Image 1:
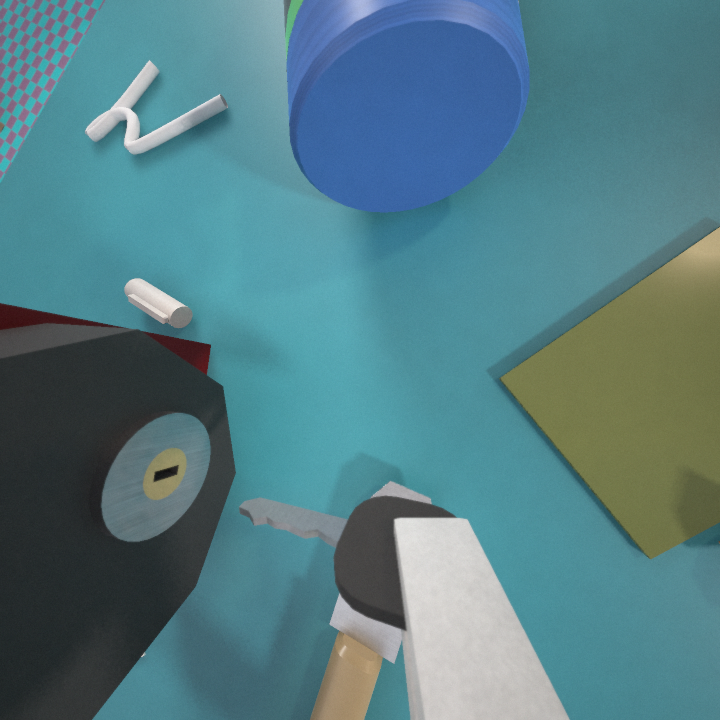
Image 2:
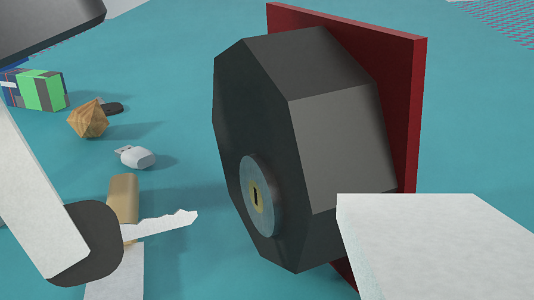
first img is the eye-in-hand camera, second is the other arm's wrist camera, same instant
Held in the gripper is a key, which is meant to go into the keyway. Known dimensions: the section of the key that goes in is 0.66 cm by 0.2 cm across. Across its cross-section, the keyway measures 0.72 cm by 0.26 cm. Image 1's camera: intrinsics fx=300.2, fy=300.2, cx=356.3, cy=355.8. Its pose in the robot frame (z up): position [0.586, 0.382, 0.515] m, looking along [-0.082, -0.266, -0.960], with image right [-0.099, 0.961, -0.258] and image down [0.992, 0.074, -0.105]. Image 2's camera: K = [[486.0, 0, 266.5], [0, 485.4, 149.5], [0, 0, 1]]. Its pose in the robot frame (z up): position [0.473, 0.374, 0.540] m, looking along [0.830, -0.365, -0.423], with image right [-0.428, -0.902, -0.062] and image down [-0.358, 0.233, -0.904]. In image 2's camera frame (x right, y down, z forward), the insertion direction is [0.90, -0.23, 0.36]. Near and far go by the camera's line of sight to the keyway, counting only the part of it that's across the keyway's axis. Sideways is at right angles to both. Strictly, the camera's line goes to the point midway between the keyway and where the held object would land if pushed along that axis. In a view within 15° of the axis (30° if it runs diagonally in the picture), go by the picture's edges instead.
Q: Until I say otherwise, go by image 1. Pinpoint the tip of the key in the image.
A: (242, 507)

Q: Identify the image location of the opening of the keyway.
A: (166, 473)

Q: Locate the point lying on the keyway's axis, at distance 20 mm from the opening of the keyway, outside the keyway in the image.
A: (232, 488)

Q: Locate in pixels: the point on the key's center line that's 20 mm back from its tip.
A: (315, 527)

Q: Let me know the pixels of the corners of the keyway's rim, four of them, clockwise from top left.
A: (154, 471), (178, 464), (177, 474), (152, 482)

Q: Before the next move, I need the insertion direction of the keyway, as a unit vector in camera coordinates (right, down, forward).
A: [-0.96, -0.07, 0.27]

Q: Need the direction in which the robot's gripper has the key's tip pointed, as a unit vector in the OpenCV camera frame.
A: [-0.95, -0.07, 0.31]

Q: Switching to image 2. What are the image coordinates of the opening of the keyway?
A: (255, 196)

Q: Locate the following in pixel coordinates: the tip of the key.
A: (196, 213)

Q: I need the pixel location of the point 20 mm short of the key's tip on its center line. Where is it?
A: (140, 227)

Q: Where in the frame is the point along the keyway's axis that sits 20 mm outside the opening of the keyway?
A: (203, 211)

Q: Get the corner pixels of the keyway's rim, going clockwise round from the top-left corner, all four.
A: (253, 186), (256, 189), (257, 206), (255, 203)

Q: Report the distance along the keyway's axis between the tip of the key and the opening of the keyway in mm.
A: 21.2 mm

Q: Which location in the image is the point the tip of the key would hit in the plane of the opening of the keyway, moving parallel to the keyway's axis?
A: (250, 197)

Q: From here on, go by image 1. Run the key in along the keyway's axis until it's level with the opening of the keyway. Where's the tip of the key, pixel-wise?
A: (173, 490)

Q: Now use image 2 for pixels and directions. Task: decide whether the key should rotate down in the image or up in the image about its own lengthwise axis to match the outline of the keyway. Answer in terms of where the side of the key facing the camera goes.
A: Down

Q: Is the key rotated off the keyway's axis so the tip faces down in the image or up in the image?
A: Down

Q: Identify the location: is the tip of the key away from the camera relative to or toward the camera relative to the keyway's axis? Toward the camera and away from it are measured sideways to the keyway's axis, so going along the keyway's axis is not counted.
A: Away

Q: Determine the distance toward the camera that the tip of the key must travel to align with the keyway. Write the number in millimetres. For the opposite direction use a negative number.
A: 6.1

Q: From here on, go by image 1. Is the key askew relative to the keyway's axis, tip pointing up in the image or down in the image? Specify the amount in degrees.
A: Up, 1 degree

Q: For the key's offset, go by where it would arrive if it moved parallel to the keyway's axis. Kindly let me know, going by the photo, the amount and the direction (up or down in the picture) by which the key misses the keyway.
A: Down, 3.5 mm

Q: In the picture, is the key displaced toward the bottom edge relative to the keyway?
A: Yes
